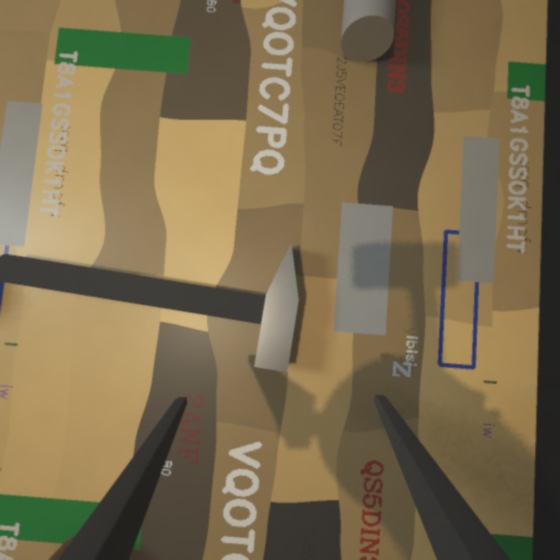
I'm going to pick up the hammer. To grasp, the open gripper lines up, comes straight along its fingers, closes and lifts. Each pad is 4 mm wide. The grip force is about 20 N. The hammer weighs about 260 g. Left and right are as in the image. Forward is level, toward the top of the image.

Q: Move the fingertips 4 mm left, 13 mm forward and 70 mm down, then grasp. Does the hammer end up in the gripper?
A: Yes.
